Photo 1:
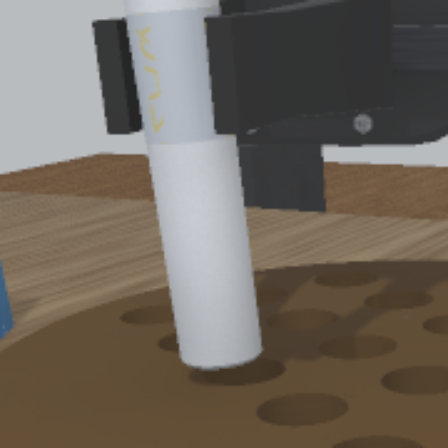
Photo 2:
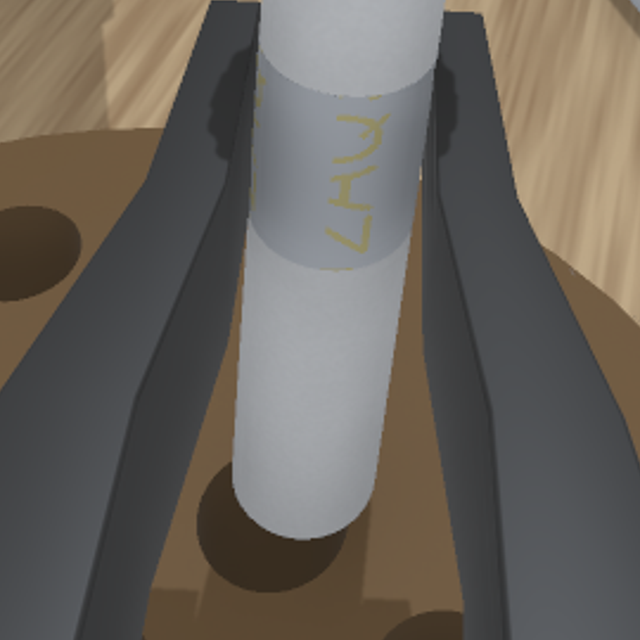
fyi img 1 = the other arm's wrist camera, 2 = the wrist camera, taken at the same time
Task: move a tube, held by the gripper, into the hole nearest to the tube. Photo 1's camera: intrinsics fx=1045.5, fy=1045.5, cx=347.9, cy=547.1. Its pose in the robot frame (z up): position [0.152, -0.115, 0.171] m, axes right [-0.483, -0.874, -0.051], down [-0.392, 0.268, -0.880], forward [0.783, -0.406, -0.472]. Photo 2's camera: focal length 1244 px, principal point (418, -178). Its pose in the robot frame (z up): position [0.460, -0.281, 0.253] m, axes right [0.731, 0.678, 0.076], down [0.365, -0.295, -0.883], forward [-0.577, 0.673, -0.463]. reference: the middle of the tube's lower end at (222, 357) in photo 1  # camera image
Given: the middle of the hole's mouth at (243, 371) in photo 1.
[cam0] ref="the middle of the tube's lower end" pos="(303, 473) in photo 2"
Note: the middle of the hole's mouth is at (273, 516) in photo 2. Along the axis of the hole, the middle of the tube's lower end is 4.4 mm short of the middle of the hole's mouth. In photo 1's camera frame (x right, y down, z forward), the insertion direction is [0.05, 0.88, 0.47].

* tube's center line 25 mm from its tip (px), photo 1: (207, 252)
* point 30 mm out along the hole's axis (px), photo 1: (231, 247)
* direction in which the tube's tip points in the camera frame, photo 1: [0.08, 0.88, 0.46]
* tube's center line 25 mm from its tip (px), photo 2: (316, 349)
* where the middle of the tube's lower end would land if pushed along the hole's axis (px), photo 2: (302, 494)
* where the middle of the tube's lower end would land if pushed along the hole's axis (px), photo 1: (224, 375)
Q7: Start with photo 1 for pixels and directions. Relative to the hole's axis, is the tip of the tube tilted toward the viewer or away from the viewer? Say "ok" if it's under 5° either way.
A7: ok
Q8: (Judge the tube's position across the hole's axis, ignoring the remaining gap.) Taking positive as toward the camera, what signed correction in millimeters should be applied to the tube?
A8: -1.5 mm
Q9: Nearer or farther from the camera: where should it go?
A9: farther
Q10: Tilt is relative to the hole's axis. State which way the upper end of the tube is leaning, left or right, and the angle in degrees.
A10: Left, 2 degrees
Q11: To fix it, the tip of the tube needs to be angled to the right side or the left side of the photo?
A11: It needs to be angled to the left side.
